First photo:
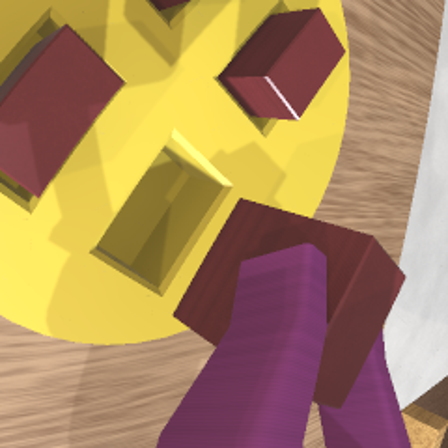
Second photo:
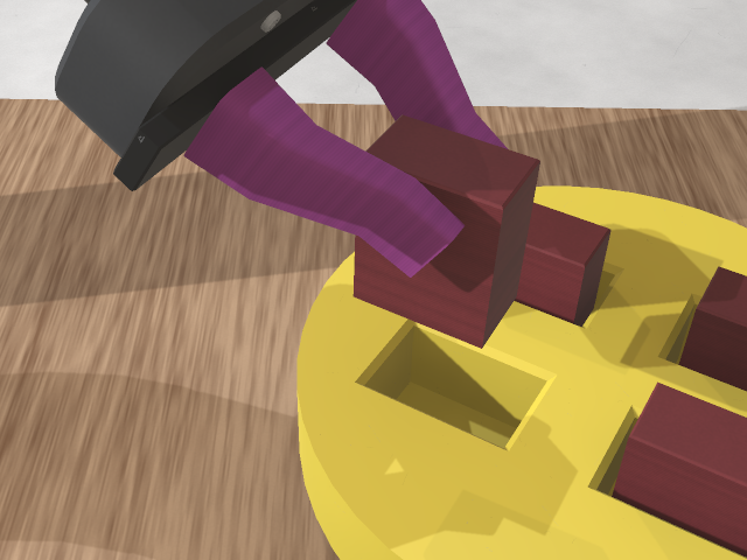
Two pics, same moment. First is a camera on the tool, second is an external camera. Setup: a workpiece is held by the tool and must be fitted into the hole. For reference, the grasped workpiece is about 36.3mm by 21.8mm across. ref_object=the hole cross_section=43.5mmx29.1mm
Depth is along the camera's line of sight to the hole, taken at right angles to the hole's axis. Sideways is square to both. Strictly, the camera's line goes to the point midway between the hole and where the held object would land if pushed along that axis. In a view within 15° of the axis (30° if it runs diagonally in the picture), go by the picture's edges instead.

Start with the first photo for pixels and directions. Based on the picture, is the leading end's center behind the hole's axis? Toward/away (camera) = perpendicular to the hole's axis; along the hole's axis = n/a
yes
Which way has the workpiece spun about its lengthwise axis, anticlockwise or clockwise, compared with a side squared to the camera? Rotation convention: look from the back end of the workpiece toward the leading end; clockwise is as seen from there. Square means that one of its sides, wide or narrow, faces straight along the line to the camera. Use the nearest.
clockwise
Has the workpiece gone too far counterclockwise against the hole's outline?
Yes
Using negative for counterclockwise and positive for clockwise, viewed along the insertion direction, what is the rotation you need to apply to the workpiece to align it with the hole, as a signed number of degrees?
+1.9°
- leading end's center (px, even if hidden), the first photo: (229, 271)
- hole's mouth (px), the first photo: (166, 216)
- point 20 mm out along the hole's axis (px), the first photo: (198, 231)
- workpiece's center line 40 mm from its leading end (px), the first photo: (342, 323)
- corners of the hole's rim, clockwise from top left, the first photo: (174, 136), (227, 187), (161, 290), (96, 250)
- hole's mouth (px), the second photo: (456, 378)
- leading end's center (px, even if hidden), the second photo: (435, 298)
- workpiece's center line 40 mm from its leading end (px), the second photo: (448, 173)
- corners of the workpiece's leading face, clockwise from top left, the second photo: (394, 254), (512, 299), (480, 348), (356, 298)
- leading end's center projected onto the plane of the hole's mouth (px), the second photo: (427, 386)
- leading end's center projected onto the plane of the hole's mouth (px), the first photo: (172, 240)
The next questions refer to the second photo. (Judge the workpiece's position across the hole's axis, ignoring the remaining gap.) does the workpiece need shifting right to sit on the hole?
yes
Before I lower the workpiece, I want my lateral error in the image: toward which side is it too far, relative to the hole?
The left.
